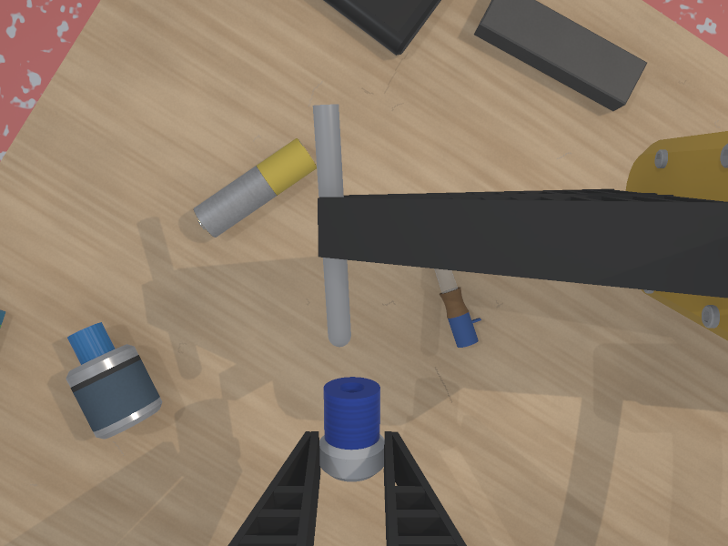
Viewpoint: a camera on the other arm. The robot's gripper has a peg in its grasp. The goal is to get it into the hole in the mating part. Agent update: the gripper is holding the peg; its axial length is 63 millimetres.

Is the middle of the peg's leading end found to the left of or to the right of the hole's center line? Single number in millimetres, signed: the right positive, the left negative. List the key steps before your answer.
Tip at (340, 345), hole at (351, 387)
Gap along the axis ≈ 11.3 mm
Pushed straight in, it lands at (340, 384)
Its miss has a component of 11.3 px to the left
Scale that way ≈ 3.61 px/mm
Offset = 11.3 / 3.61 = 3.1 mm
Answer: -3.1

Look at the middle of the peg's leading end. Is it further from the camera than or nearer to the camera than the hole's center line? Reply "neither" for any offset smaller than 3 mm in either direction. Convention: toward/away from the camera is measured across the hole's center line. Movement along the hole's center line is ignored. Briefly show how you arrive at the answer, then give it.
Tip at (340, 345), hole at (351, 387)
Gap along the axis ≈ 11.3 mm
Pushed straight in, it lands at (340, 384)
Its miss has a component of 3.0 px further from the camera
Scale that way ≈ 1.4 px/mm
Offset = 3.0 / 1.4 = 2.1 mm
Answer: neither

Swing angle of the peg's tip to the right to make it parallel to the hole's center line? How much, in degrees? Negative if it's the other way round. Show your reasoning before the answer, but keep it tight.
Tip at (340, 345)
50 mm back along its center line: (329, 160)
If it were straight, that would be at (338, 160)
The difference has a component of 9.1 px to the left
At about 3.94 px/mm, that's 9.1 / 3.94 = 2.3 mm
Its back end leans asin(2.3 / 50) = 3° that way, so its tip points to the right
Answer: -3

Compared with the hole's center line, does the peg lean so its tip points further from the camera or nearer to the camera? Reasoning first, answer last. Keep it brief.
If it were straight, the peg would be seen about 72° from end-on
It's seen about 67° from end-on
Its back end leans 72 - 67 = 5° nearer to the camera, so its tip points further from the camera
Answer: further

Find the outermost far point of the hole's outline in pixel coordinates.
(351, 382)

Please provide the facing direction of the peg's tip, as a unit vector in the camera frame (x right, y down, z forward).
[0.04, 0.96, 0.27]

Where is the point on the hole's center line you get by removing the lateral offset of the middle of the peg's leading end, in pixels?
(351, 348)
